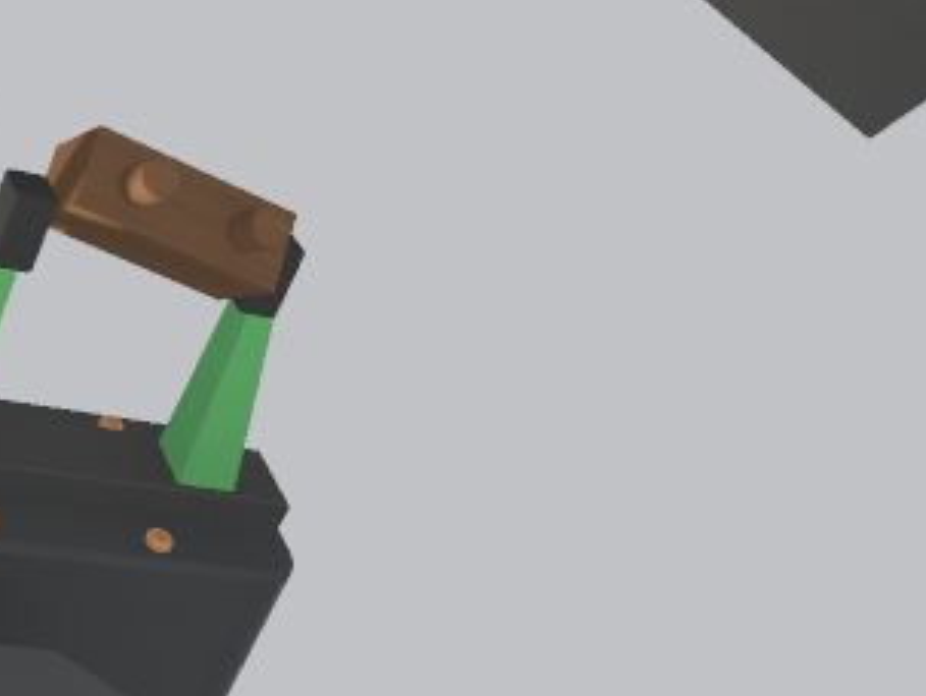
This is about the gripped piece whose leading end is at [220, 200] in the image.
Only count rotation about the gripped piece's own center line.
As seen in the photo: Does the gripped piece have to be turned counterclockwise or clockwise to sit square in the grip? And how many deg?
12 degrees counterclockwise

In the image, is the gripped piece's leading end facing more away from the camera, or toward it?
toward

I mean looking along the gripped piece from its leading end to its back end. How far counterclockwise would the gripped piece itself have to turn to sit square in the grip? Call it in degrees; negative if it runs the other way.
+12

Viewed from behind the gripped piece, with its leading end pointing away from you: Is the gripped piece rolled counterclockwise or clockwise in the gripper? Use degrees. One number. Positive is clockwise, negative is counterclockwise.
-12
